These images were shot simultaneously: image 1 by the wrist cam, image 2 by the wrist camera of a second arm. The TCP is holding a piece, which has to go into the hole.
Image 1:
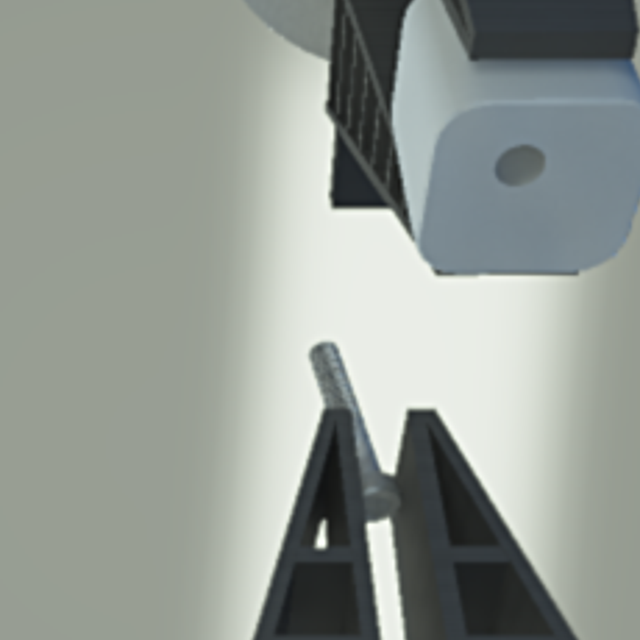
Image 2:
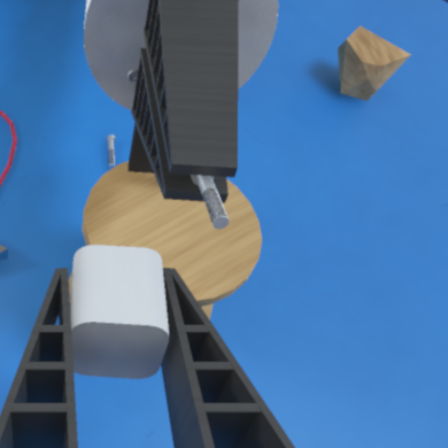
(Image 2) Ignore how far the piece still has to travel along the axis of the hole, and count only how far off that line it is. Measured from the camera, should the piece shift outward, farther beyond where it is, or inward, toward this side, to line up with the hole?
Outward

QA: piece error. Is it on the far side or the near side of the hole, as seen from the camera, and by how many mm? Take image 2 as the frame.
Near side, 12.3 mm
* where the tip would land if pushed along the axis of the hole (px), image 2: (221, 224)
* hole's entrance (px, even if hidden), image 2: (101, 269)
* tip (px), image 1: (323, 351)
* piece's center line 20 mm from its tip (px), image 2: (205, 181)

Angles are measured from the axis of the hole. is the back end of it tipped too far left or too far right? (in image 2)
left

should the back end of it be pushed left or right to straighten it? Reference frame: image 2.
right
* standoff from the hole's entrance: 0.4 mm
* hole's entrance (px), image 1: (520, 166)
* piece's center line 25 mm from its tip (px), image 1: (374, 502)
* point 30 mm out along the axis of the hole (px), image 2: (102, 198)
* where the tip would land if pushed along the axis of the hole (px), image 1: (322, 349)

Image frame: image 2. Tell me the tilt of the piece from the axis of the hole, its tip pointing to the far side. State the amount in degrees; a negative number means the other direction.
-8
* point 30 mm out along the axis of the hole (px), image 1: (577, 361)
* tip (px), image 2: (220, 222)
